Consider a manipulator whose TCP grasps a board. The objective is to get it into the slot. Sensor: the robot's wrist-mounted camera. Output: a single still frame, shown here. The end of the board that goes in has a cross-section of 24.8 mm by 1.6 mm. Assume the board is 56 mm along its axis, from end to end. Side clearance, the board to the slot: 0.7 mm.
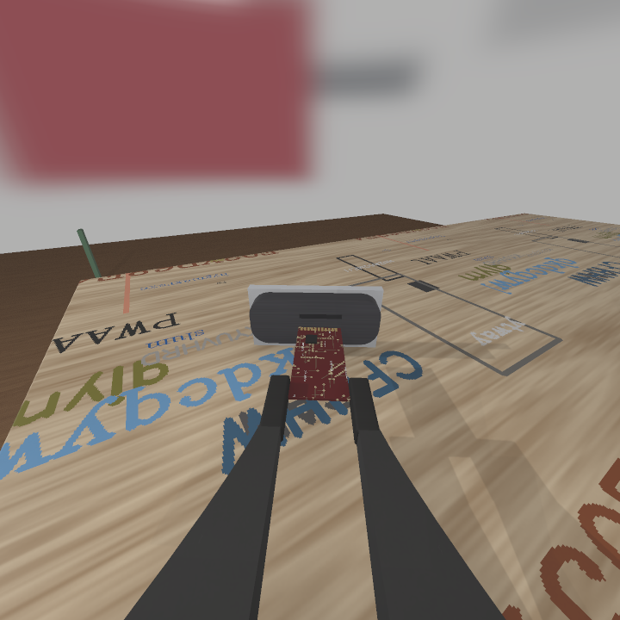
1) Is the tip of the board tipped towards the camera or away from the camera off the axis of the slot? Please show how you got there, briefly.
If it were straight, the board would be seen about 32° from end-on
It's seen about 30° from end-on
Its rear end leans 32 - 30 = 2° towards the camera, so its tip points away from the camera
=> Away
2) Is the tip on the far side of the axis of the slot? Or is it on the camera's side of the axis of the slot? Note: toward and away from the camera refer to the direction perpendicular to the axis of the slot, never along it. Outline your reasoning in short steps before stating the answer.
Tip at (319, 328), slot at (320, 316)
Gap along the axis ≈ 9.9 mm
Pushed straight in, it lands at (319, 320)
Its miss has a component of 3.5 px away from the camera
Scale that way ≈ 1.4 px/mm
Offset = 3.5 / 1.4 = 2.5 mm
=> Far side
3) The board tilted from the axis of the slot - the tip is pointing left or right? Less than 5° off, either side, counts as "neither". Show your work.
Tip at (319, 328)
50 mm back along its center line: (319, 388)
If it were straight, that would be at (319, 391)
The difference has a component of 0.3 px left
At about 2.37 px/mm, that's 0.3 / 2.37 = 0.1 mm
Its rear end leans asin(0.1 / 50) = 0° that way
=> neither
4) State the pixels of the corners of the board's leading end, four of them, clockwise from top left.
(298, 326), (340, 328), (340, 330), (298, 329)
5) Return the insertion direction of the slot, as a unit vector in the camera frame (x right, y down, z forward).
[0.03, -0.47, 0.88]
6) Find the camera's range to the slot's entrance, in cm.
16.5 cm
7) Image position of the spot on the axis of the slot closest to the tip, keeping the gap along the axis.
(320, 324)
